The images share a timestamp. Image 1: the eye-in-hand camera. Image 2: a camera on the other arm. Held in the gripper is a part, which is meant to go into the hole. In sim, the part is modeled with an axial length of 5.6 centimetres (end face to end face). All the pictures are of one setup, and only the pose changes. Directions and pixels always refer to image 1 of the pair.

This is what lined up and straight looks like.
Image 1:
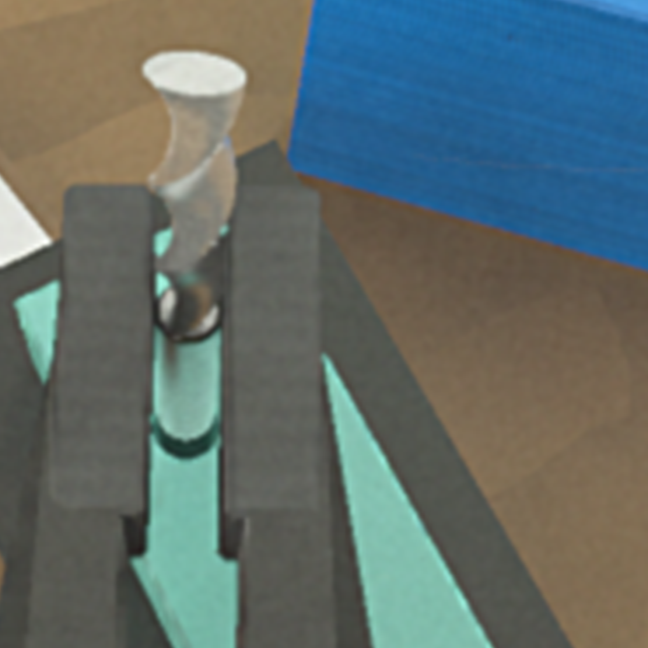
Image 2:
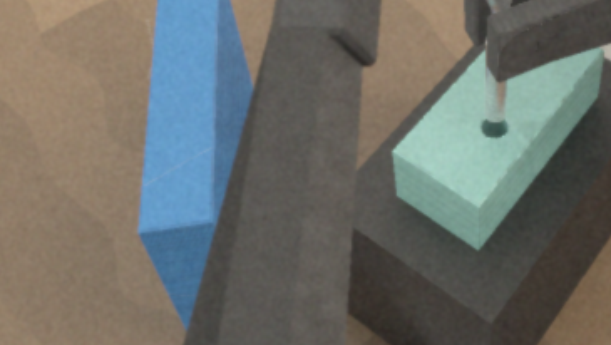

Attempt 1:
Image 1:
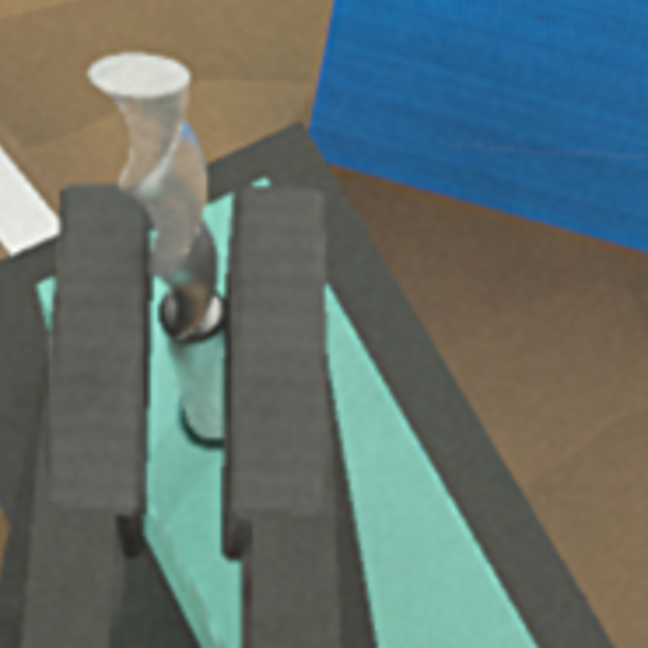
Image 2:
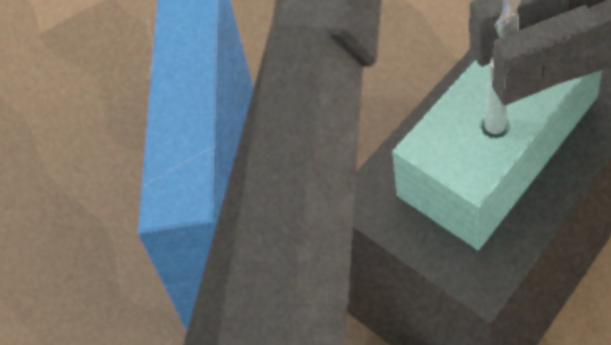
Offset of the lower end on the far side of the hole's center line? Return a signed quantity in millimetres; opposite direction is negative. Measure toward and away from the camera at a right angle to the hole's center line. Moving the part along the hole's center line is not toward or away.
0.0
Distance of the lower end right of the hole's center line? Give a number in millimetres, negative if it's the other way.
0.0
